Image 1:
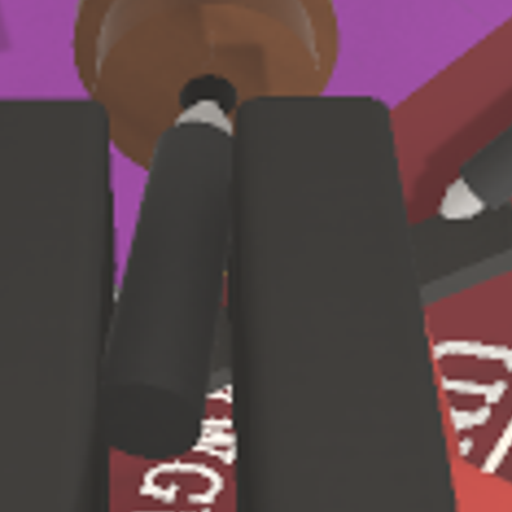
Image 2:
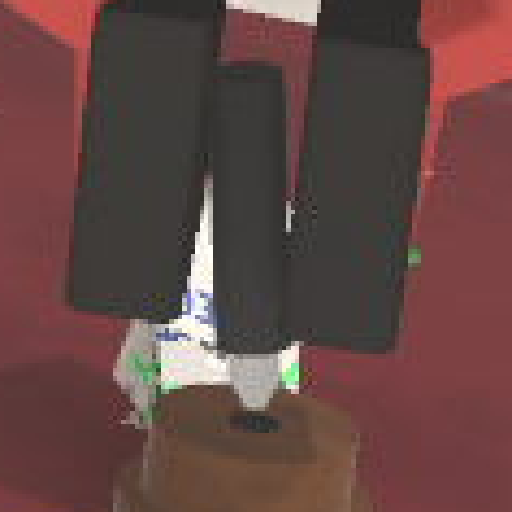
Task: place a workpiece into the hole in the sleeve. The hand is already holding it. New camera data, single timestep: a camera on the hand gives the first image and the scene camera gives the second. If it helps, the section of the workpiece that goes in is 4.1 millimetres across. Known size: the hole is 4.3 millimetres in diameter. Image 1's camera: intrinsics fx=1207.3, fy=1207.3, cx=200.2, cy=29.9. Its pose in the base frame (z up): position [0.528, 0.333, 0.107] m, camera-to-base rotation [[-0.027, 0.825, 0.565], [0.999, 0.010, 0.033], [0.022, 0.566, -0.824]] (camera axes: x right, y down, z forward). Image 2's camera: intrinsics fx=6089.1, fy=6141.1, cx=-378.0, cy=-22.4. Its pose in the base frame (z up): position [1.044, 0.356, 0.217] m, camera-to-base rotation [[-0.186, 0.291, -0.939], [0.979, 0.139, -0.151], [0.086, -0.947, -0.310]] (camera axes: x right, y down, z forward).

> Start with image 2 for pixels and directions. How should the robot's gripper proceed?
Swing the workpiece's rear end 8.4 degrees right, pivoting on its tip. Then slide it straight in.
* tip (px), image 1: [207, 109]
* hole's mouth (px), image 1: [208, 98]
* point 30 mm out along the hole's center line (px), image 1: [223, 439]
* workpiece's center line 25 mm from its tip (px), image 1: [154, 378]
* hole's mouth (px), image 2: [254, 422]
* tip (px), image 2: [255, 406]
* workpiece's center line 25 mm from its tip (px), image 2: [246, 109]
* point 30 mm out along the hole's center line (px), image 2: [299, 69]
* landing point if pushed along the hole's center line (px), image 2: [253, 422]
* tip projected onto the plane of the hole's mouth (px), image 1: [207, 98]
